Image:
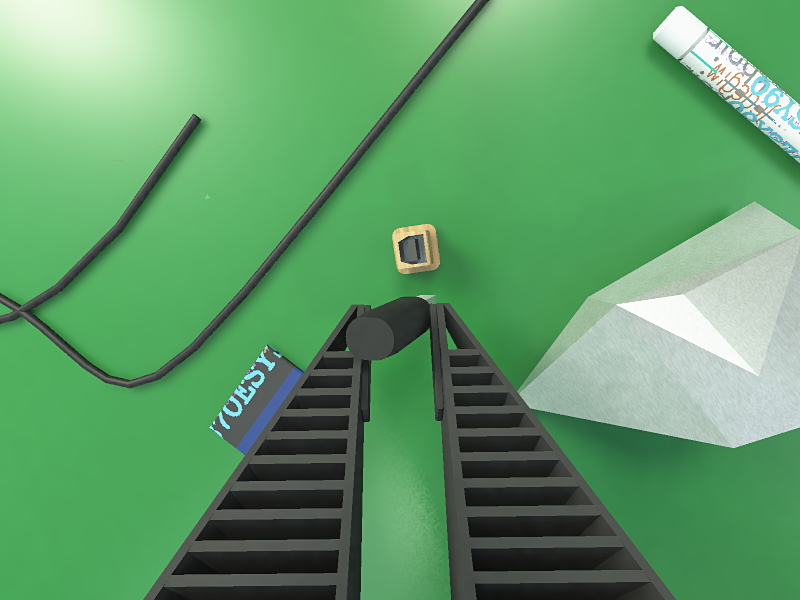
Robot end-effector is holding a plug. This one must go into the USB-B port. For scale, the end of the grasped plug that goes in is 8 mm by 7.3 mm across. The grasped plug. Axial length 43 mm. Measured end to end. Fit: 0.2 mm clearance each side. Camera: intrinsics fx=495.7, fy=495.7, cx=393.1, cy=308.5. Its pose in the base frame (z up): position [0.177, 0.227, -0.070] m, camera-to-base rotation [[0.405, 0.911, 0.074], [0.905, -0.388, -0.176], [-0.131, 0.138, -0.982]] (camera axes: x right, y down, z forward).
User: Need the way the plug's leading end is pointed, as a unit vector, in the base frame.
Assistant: [0.06, 0.19, -0.98]

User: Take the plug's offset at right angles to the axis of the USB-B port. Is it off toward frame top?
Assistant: No

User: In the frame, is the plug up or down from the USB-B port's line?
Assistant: It's down from the line in the frame.

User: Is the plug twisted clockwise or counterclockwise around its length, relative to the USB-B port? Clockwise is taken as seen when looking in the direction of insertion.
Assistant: Clockwise

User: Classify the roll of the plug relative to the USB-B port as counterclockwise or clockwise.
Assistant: Clockwise

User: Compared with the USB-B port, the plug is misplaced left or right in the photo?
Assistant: Right

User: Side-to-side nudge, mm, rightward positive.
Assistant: -4 mm

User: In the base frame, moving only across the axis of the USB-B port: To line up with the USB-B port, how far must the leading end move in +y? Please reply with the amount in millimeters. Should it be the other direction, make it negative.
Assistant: 3

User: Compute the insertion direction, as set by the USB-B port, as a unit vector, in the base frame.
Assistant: [0.00, 0.00, -1.00]

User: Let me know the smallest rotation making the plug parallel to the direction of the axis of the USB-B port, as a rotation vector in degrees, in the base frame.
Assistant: [-11, 4, 0]
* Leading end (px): (423, 308)
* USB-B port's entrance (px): (412, 250)
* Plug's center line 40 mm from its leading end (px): (374, 336)
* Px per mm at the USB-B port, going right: 3.3
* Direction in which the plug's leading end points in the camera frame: [0.32, -0.15, 0.93]
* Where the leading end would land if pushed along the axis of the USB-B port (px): (425, 305)
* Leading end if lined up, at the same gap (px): (410, 250)
